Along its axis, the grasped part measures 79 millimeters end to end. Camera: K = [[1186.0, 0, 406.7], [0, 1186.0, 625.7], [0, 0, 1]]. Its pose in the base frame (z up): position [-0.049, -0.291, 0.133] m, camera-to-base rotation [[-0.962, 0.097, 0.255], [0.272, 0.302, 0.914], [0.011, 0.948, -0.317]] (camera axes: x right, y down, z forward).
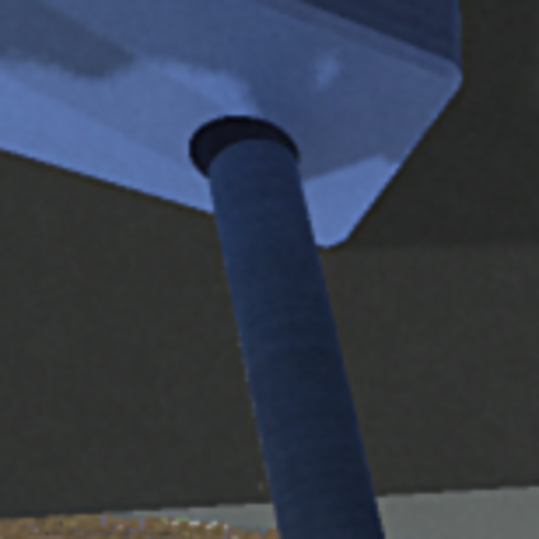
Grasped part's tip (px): (253, 174)
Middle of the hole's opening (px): (244, 155)
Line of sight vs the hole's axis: 50.1°
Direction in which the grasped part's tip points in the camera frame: [-0.21, -0.91, 0.35]
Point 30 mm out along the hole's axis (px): (233, 423)
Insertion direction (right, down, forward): [-0.01, -0.95, 0.32]
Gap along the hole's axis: 1 mm
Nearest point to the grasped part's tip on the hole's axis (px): (243, 164)
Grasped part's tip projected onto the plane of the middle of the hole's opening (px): (253, 165)
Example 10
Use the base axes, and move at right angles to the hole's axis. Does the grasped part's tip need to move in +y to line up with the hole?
No
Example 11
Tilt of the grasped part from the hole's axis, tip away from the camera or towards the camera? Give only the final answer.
Away
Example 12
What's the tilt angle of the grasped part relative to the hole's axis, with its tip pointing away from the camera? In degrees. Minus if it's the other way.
4.4
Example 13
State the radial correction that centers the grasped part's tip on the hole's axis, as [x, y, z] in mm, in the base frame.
[0.3, -1.6, 0.0]
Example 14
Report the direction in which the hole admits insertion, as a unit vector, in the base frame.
[0.00, 0.00, -1.00]
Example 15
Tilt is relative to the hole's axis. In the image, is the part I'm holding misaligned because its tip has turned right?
No
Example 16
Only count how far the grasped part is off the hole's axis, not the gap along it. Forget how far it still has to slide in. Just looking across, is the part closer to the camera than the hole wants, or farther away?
farther away
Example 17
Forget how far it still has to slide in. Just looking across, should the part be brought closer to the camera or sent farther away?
closer
